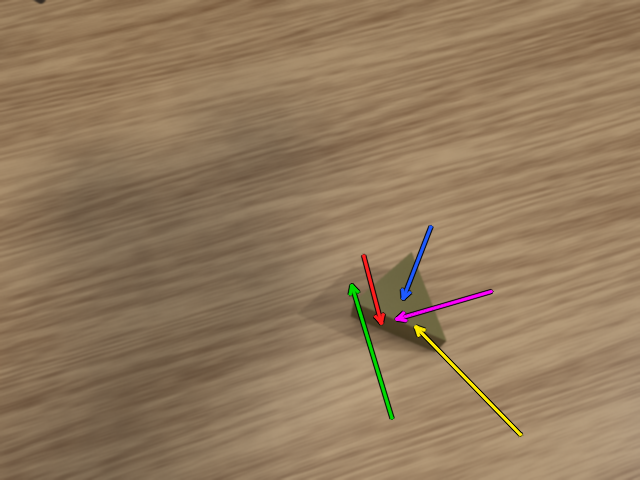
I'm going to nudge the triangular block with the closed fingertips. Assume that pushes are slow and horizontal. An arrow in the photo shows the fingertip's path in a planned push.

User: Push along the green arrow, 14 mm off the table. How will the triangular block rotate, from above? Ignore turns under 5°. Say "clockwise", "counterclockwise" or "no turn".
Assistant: clockwise
